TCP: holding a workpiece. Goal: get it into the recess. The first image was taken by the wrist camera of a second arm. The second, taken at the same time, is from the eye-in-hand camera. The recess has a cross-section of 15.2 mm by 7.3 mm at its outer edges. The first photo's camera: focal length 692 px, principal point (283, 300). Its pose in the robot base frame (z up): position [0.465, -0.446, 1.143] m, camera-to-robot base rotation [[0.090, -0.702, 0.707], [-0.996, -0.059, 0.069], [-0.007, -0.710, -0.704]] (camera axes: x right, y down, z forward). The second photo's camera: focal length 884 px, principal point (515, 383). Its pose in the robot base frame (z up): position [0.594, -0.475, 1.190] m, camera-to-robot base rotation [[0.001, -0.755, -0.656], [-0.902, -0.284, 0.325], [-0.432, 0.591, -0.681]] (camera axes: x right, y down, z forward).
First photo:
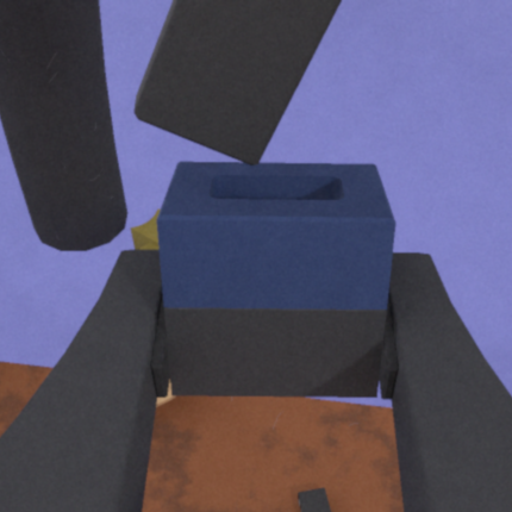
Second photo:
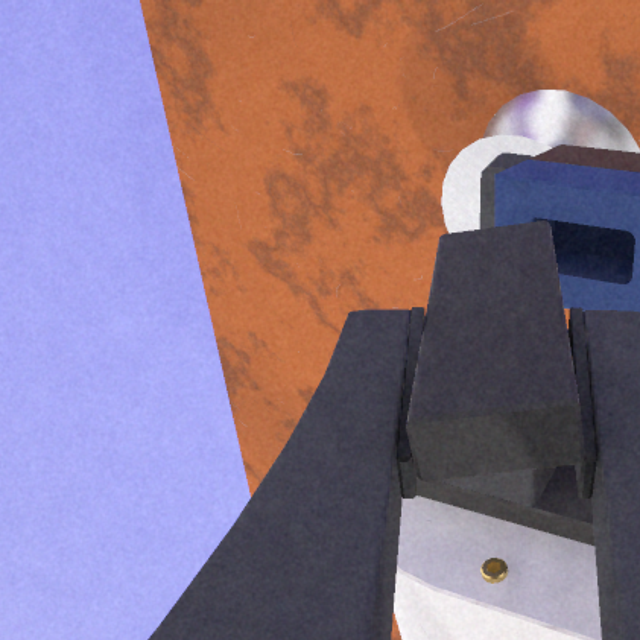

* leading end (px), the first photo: (196, 133)
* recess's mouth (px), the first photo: (276, 187)
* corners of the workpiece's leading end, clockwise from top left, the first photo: (138, 99), (249, 145), (254, 166), (136, 119)
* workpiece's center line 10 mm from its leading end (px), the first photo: (233, 49)
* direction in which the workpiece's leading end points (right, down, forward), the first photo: [-0.45, 0.75, 0.49]
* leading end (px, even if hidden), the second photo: (497, 250)
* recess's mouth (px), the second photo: (578, 250)
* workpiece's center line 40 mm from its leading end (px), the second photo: (496, 402)
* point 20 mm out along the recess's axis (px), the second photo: (515, 298)
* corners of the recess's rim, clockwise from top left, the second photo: (526, 216), (636, 232), (631, 286), (525, 268)
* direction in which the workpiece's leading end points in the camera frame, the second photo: [-0.02, -0.48, 0.88]
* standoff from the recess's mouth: 6.1 mm
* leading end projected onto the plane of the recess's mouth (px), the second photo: (516, 238)
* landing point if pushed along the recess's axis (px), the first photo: (199, 184)

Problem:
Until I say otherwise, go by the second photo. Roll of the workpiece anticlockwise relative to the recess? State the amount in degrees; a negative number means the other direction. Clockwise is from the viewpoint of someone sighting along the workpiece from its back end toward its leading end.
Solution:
8

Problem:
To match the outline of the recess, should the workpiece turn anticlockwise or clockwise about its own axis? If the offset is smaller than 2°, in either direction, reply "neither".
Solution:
clockwise

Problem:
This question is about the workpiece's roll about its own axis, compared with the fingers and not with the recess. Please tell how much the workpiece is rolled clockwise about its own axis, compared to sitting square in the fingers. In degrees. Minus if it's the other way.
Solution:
-8

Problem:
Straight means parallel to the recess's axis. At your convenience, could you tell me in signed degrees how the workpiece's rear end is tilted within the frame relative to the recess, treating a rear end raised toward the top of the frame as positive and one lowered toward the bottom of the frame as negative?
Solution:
-3°

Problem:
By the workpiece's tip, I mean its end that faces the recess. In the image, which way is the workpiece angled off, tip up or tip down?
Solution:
Tip up

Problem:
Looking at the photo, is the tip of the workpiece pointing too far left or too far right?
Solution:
It's pointing too far left.

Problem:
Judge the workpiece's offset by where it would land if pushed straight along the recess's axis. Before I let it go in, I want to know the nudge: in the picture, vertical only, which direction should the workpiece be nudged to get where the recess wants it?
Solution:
Down

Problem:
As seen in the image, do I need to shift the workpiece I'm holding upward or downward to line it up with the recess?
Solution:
downward
